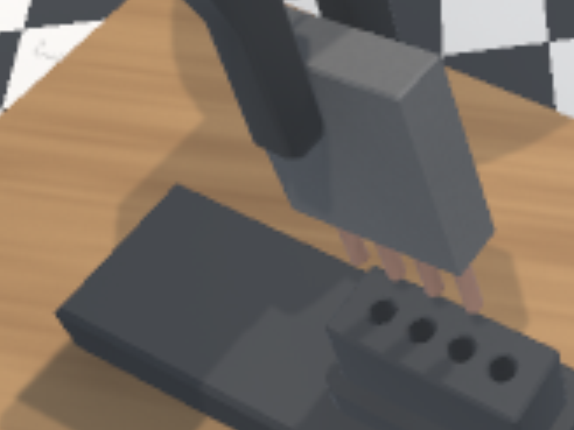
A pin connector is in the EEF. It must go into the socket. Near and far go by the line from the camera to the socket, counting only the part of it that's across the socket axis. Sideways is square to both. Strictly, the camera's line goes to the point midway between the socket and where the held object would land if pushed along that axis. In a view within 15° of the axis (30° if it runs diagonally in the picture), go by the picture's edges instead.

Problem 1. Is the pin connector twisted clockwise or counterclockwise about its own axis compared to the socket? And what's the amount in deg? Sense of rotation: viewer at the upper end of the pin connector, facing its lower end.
clockwise, 1.0°

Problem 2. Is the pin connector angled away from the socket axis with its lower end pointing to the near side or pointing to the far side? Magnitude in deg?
near side, 6.7°

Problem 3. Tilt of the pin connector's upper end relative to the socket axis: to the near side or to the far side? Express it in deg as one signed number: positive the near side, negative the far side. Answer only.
-6.7

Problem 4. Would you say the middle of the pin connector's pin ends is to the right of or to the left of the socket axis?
left

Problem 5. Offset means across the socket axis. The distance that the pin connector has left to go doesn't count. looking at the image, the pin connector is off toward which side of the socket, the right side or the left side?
the left side

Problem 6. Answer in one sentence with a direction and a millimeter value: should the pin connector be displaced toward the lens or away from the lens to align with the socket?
It should be displaced 5.0 mm toward the lens.

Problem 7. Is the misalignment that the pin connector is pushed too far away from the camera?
Yes

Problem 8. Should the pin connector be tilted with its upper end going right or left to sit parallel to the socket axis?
right

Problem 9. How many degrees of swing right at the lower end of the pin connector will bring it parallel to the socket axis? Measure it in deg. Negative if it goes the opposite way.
-3.0

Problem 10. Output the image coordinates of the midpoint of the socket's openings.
(440, 338)

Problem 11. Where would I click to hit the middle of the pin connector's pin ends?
(415, 280)

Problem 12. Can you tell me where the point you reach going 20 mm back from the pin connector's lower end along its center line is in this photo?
(366, 153)

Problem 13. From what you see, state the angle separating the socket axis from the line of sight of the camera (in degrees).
31.2°

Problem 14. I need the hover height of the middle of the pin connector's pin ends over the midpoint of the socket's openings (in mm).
4.4 mm

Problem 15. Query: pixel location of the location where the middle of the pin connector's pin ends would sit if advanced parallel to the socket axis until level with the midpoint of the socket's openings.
(422, 302)

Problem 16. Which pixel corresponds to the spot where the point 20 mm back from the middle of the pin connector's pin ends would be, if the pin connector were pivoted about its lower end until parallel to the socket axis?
(382, 167)
